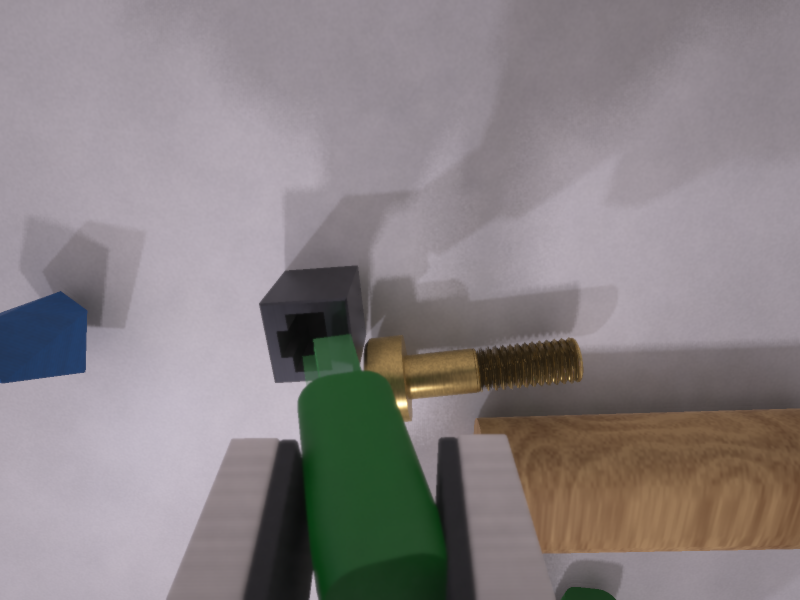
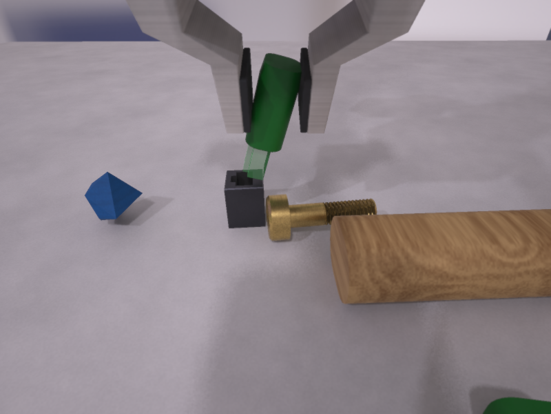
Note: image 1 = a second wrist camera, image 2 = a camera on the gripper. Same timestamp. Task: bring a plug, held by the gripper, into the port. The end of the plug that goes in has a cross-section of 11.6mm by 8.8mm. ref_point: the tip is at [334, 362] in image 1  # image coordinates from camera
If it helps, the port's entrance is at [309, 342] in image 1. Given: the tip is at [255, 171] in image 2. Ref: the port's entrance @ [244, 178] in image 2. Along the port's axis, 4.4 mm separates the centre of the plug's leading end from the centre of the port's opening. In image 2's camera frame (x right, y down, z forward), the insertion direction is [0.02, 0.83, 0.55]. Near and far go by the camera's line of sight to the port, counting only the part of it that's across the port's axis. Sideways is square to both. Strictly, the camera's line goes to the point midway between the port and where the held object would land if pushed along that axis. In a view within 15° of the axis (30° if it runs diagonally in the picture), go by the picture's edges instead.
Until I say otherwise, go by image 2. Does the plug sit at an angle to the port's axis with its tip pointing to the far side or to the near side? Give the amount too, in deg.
far side, 8°
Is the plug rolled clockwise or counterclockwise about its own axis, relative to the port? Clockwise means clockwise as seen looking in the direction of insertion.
clockwise
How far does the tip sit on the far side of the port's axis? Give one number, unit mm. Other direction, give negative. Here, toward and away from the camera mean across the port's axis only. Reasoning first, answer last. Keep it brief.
Image 2: tip at [255, 171], port at [244, 178]
Image 1: tip at [334, 362], port at [309, 342]
Let g be the gap along the axis, d the offset away from image 2's camera, and s the offset to the right in image 2
s ≈ 5.1 mm
In image 2 it looks 2.7 mm out along the axis: 0.88 g + 0.48 d - 0.01 s = 2.7
In image 1 it looks 1.6 mm out along the axis: 0.48 g - 0.74 d - 0.46 s = 1.6
Solving: g = 4.5 mm, d = -2.4 mm
Answer: -2.4
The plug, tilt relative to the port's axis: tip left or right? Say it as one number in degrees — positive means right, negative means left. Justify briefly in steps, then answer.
Tip at [255, 171]
30 mm back along its center line: [272, 104]
If it were straight, that would be at [251, 99]
The difference has a component of 20.4 px right
At about 2.7 px/mm, that's 20.4 / 2.7 = 7.6 mm
Its tail end leans asin(7.6 / 30) = 15° that way, so its tip points left
Answer: -15
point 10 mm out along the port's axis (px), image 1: [297, 369]
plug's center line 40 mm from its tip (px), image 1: [379, 562]
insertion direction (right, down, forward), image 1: [0.02, -0.36, 0.93]
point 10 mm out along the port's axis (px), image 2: [242, 157]
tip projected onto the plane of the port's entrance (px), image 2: [256, 180]
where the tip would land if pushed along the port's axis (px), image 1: [337, 351]
